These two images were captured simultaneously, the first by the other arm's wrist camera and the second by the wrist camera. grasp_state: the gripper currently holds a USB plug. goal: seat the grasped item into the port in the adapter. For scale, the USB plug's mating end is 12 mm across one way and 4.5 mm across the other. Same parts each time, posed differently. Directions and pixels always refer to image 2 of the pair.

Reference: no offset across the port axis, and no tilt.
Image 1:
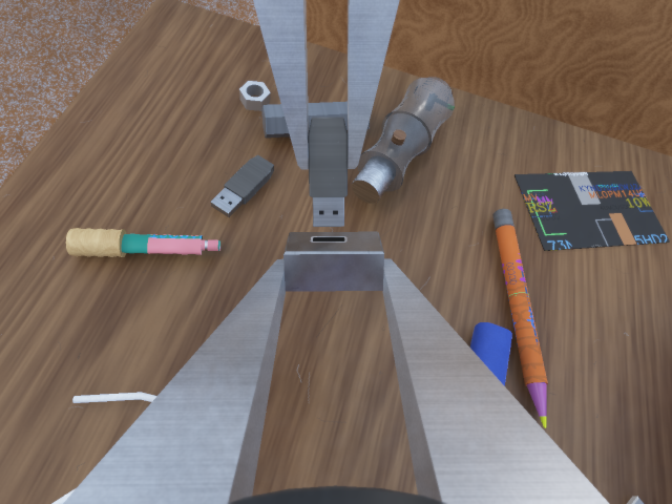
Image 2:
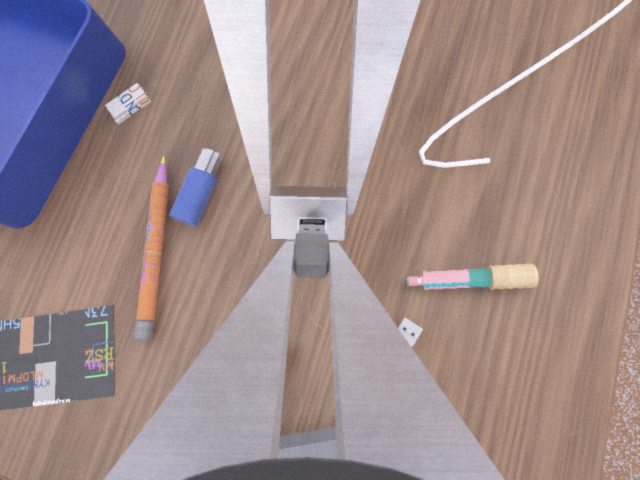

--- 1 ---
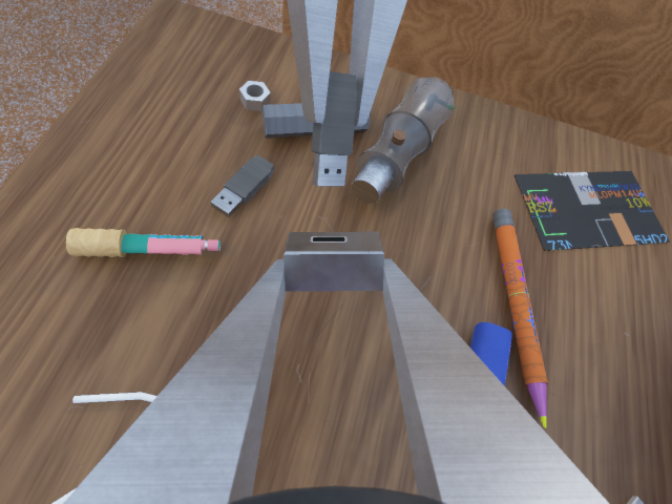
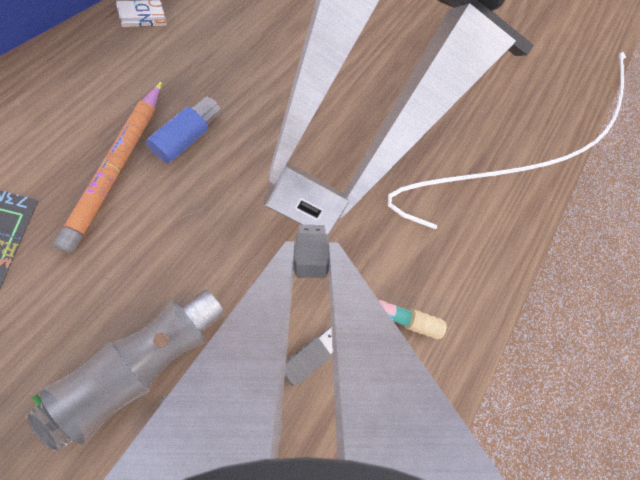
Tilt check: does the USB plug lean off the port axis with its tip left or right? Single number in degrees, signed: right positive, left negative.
8.4
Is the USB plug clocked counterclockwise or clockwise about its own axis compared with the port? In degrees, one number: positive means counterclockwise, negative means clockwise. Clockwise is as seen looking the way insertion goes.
29.7
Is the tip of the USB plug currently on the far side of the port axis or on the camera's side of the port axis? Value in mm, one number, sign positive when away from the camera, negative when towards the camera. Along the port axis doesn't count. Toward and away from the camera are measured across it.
1.7
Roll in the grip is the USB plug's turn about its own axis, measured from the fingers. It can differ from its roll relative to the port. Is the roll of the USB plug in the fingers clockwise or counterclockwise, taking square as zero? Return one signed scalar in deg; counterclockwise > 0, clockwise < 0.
0.0
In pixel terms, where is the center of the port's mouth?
(309, 209)
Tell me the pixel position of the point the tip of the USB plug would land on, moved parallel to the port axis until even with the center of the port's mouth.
(306, 213)

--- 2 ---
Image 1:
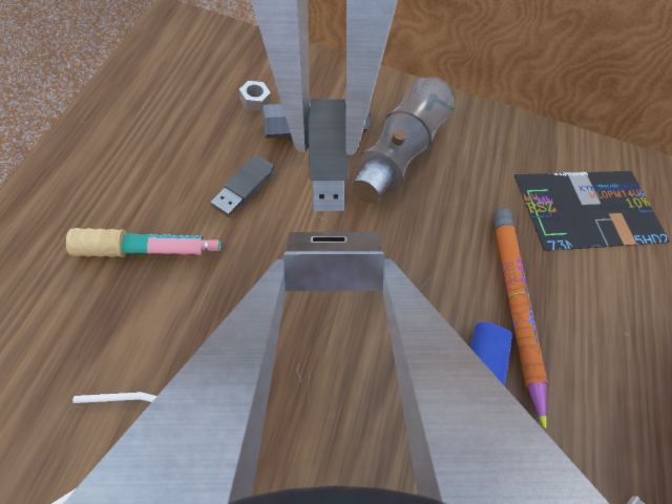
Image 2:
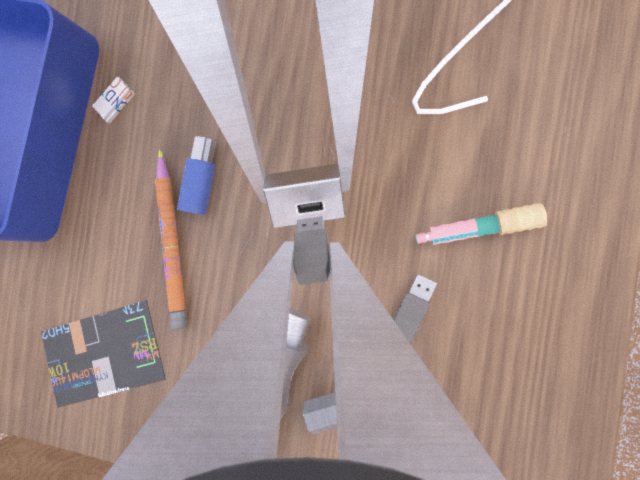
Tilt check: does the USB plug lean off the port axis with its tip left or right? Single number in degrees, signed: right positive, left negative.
0.2
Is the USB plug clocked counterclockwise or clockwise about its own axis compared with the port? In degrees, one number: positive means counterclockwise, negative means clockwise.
0.0
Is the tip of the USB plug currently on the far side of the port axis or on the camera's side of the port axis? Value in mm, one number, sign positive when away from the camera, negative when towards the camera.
0.1
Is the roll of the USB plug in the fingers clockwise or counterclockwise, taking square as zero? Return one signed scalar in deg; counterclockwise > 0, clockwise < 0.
10.2
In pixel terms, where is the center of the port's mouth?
(310, 207)
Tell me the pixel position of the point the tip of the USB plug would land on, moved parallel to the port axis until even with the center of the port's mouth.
(310, 207)

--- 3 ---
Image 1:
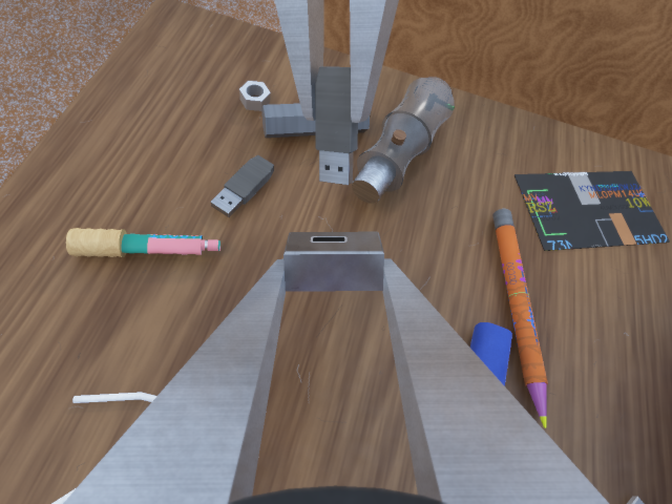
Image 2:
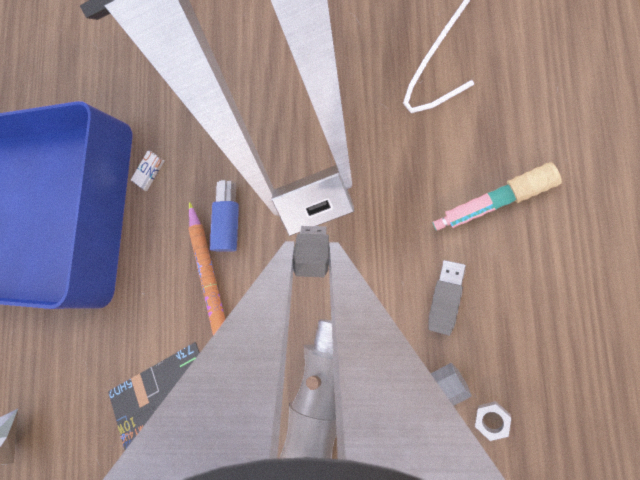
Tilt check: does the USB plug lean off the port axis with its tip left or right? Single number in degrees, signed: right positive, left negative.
1.7
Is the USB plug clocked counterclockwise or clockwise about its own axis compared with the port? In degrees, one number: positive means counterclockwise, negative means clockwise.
-23.6
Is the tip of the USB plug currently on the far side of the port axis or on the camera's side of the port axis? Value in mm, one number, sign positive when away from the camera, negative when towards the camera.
2.2
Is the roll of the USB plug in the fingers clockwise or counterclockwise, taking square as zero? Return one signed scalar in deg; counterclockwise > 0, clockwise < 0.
0.0
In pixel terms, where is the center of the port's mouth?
(318, 208)
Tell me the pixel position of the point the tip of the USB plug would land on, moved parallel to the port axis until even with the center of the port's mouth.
(314, 212)
